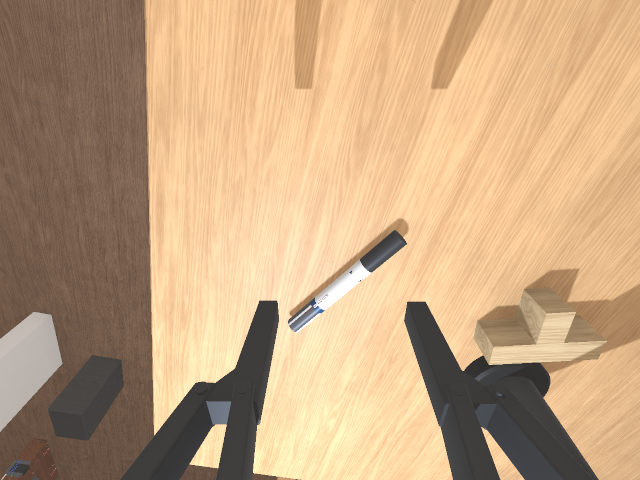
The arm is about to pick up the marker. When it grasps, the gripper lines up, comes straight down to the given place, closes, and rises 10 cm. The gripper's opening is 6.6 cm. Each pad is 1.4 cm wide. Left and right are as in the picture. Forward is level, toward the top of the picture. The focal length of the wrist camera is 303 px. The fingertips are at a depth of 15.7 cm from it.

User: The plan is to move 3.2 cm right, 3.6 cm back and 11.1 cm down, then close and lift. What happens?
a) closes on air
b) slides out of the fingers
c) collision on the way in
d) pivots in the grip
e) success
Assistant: e
